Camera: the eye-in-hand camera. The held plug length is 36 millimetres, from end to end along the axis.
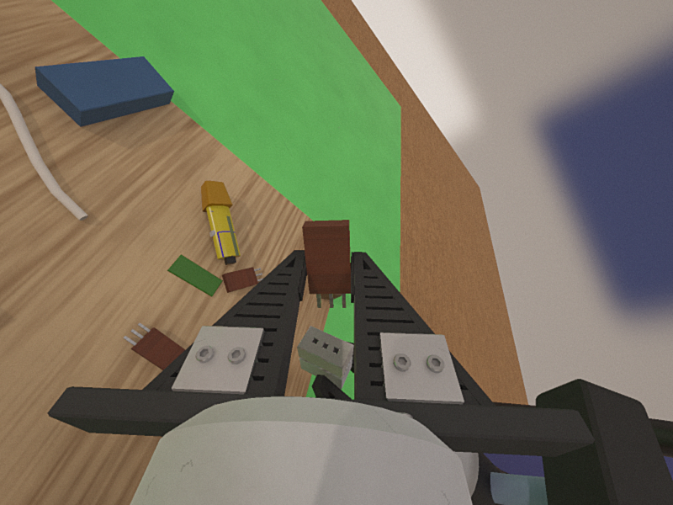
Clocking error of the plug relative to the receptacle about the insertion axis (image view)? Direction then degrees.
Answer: CCW 24 deg
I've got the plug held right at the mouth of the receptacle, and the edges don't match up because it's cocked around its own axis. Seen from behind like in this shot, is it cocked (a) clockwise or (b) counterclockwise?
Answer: b
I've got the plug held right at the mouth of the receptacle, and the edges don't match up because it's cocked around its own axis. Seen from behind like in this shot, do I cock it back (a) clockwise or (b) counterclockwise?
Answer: a
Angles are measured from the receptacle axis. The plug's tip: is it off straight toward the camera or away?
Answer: Toward, by 18°.
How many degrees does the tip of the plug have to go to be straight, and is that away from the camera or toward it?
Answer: 18°, away from the camera
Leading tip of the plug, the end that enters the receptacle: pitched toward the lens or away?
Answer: Toward the lens
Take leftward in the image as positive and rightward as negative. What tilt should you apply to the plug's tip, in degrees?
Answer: 2°
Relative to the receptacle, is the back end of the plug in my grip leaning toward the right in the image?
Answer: No
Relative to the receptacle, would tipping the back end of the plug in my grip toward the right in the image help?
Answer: Yes
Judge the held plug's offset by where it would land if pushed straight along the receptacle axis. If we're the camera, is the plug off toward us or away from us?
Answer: away from us
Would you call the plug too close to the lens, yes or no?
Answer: No
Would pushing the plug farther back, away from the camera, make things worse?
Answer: Yes
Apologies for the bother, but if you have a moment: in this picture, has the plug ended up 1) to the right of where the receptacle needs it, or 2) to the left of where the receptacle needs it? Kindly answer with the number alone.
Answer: 1
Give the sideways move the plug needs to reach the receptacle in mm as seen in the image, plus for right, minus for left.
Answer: -3.2 mm
